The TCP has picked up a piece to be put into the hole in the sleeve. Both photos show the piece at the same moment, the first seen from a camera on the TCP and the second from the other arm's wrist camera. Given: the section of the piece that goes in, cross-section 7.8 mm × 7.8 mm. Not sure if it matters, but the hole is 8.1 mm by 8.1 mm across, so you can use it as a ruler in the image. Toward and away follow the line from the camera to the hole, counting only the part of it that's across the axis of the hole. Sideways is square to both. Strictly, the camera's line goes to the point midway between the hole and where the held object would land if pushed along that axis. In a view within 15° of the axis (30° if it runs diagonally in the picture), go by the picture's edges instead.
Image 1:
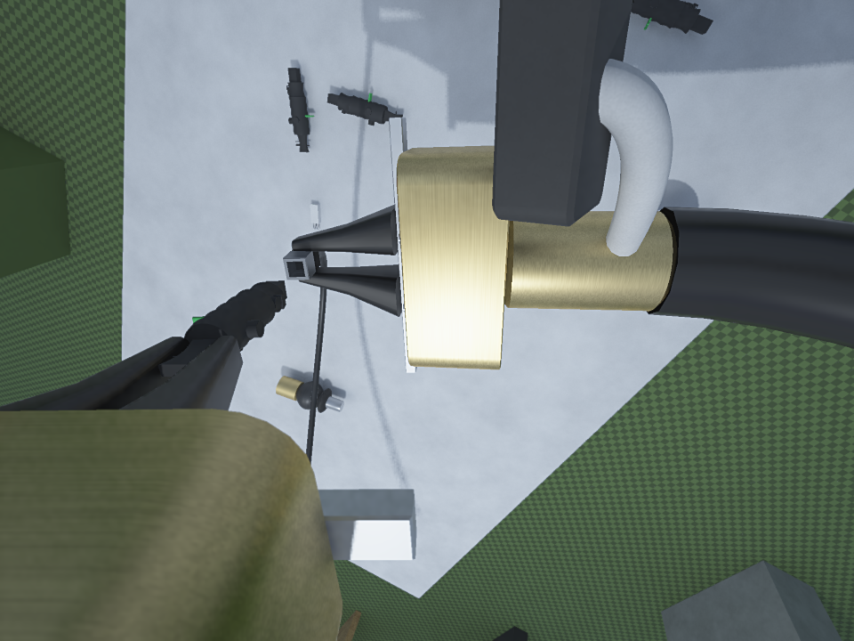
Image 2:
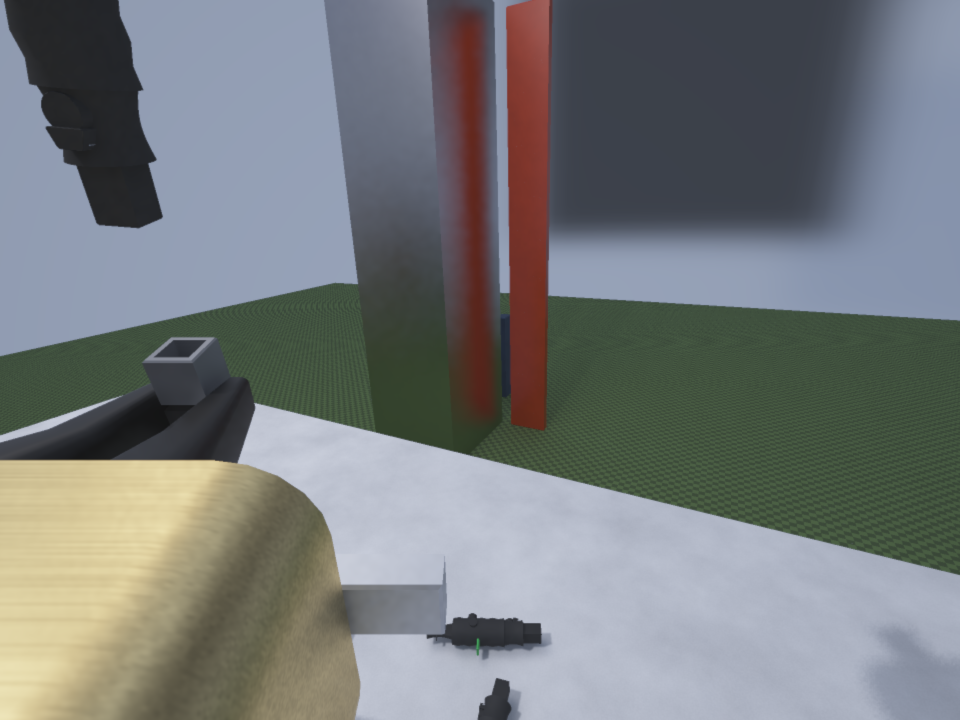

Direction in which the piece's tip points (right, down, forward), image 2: [-0.08, 0.85, 0.52]
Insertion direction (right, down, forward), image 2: [0.00, 0.85, 0.53]
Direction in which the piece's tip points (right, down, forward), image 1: [0.04, -0.38, 0.93]
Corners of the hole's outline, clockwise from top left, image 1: [286, 261], [302, 261], [305, 276], [289, 277]
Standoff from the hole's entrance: 30.0 mm

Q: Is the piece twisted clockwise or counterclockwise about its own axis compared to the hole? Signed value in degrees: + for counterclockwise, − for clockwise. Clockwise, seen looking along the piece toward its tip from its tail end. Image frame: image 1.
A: 0
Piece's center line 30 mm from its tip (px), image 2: [73, 35]
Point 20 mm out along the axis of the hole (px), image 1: [282, 284]
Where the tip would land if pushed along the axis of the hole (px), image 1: [298, 265]
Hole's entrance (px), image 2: [180, 348]
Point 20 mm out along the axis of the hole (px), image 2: [147, 267]
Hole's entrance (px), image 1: [296, 269]
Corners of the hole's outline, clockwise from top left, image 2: [152, 357], [173, 340], [206, 340], [188, 357]
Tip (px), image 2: [131, 221]
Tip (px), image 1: [277, 289]
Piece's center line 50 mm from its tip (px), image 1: [216, 338]
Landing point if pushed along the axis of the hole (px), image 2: [183, 352]

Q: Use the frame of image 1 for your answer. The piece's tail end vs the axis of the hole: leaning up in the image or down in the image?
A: Up

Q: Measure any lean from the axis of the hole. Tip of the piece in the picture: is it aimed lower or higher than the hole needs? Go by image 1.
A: lower

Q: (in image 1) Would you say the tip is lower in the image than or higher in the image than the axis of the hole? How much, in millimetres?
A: Higher, 1.8 mm

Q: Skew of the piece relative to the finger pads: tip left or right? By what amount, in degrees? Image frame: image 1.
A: Right, 1 degree

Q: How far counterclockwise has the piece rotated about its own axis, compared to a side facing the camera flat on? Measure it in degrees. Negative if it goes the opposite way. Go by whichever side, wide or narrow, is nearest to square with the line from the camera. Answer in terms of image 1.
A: -35
